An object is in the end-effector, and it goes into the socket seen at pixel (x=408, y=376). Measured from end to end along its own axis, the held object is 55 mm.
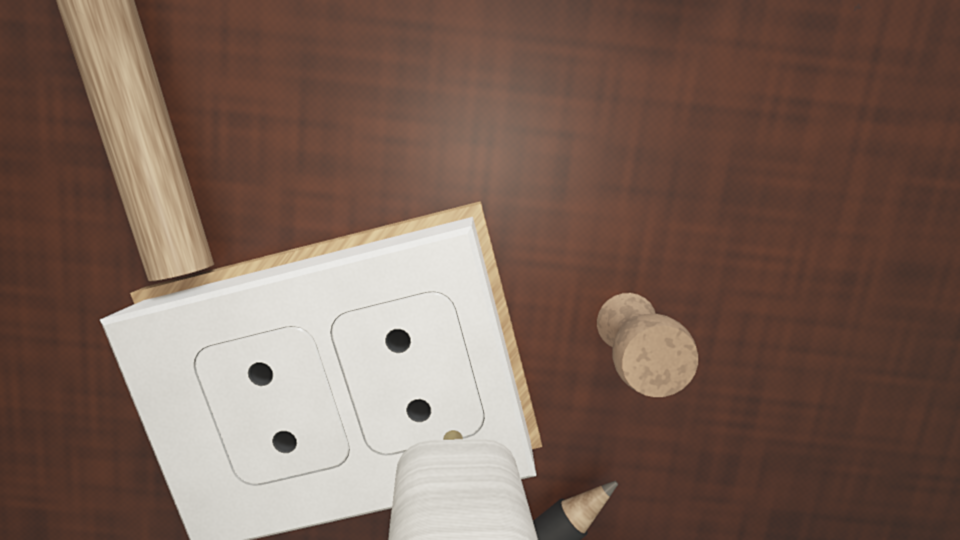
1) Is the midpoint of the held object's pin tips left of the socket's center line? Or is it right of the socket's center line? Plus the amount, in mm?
right, 14.6 mm
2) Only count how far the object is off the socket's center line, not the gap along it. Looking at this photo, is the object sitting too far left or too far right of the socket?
It's sitting too far right.
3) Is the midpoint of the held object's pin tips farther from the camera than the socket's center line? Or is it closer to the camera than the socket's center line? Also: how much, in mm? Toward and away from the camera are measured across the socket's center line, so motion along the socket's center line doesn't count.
farther, 13.1 mm
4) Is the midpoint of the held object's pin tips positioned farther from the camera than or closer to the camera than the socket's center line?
farther
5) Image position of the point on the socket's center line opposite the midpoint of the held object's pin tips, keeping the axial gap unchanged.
(396, 412)
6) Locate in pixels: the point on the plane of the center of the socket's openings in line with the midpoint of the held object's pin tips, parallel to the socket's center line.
(456, 434)
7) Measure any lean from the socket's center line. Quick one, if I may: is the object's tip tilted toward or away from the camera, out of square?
Away
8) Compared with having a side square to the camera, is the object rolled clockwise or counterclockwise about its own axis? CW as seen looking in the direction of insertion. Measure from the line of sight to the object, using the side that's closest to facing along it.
clockwise
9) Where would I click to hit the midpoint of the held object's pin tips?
(452, 477)
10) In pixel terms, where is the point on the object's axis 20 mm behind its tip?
(456, 537)
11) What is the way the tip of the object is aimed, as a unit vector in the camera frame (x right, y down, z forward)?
[-0.08, -0.20, 0.98]
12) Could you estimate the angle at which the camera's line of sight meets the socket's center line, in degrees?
24 degrees
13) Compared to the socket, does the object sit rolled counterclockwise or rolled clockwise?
clockwise
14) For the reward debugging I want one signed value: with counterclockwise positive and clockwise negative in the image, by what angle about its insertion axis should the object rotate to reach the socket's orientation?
15°
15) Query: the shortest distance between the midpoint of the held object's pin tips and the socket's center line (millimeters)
19.6 mm
